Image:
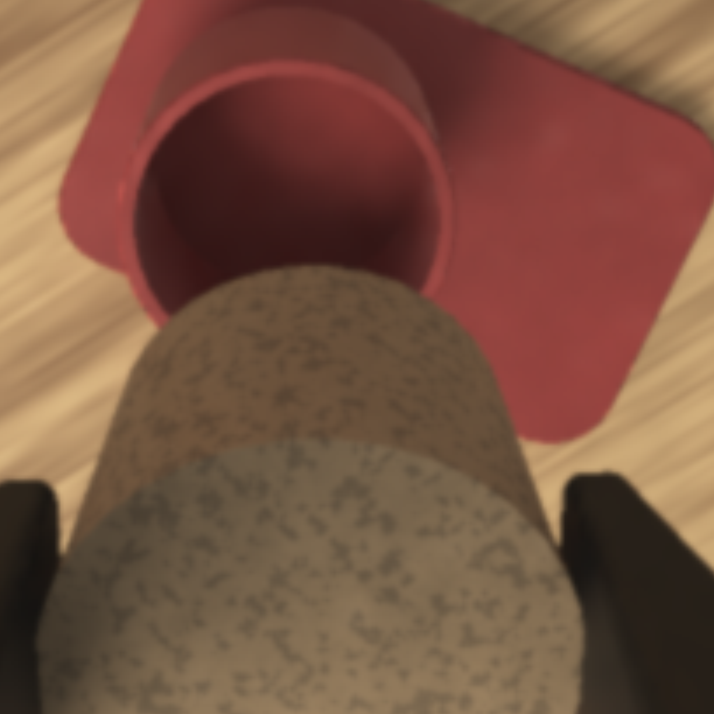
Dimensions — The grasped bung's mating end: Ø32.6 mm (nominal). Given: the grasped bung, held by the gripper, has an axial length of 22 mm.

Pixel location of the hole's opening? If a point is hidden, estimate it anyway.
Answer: (287, 224)

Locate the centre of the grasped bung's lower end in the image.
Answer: (311, 438)

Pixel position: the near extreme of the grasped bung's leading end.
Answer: (309, 266)

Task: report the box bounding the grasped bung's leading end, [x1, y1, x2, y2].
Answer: [115, 266, 505, 597]

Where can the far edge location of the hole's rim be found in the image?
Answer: (289, 369)

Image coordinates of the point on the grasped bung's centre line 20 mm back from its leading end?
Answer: (311, 642)

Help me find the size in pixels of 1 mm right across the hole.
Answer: 9.3

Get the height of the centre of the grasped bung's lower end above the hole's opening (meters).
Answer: 0.0419 m

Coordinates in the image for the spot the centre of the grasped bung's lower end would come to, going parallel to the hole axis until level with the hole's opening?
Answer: (305, 240)

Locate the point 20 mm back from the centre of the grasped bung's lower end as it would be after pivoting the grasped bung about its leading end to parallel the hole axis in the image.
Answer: (316, 599)

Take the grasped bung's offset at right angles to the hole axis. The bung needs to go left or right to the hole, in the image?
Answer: Left

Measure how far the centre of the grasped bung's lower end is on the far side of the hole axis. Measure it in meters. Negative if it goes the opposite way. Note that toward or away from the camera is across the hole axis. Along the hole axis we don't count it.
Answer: 0.0019

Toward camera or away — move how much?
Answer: 1.9 mm toward the camera.

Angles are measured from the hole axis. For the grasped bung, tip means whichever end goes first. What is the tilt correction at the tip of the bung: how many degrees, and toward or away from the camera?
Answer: 9.1° away from the camera

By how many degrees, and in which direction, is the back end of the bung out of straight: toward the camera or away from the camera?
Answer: 9.1°, away from the camera

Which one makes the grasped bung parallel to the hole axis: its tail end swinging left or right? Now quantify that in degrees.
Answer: Right, 0.9°
